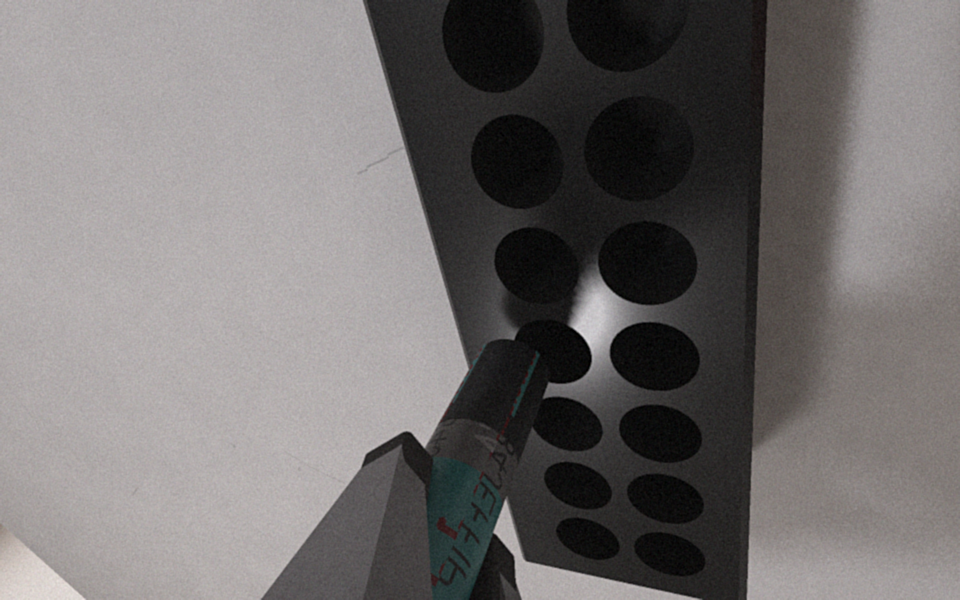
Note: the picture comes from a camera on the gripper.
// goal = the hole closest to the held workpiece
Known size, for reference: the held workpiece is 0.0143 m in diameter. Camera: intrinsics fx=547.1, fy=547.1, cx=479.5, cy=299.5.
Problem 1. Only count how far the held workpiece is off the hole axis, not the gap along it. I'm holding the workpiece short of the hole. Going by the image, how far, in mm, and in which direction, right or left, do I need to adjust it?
5.6 mm, right
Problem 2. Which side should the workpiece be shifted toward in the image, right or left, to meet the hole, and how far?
Right, 5.6 mm
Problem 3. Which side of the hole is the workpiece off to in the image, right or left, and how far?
Left, 5.6 mm
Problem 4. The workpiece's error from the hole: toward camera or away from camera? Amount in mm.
Toward camera, 0.7 mm.
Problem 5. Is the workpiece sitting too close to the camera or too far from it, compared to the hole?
Too close
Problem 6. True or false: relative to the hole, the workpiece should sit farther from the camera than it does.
True
